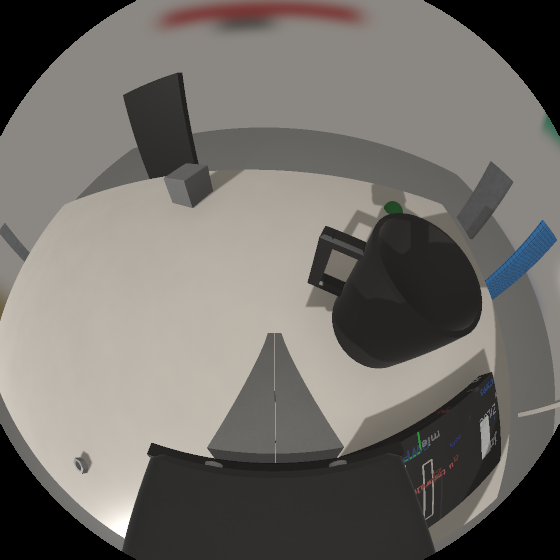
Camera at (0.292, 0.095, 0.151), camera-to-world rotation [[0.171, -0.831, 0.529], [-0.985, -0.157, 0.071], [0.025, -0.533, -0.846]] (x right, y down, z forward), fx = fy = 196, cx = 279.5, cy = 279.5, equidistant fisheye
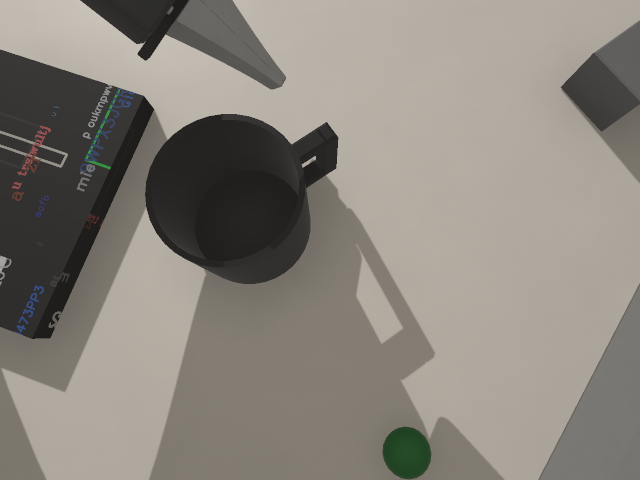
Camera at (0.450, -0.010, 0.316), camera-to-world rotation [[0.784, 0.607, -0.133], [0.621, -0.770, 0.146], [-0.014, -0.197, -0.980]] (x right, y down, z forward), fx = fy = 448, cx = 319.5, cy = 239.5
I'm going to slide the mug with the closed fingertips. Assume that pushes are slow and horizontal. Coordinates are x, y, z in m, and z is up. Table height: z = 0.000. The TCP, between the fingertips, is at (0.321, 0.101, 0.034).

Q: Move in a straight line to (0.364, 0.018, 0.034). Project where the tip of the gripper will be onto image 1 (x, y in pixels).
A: (391, 299)

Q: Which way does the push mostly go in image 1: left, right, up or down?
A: right

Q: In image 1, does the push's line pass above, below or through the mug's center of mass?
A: Through it

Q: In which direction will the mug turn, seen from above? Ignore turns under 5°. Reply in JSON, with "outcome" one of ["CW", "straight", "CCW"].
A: {"outcome": "straight"}
